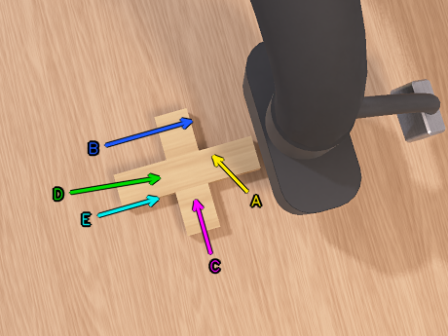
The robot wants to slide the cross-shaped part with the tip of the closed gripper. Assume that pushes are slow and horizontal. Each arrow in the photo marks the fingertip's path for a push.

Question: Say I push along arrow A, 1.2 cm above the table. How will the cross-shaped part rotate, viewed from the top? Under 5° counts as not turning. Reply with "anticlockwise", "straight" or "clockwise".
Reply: anticlockwise
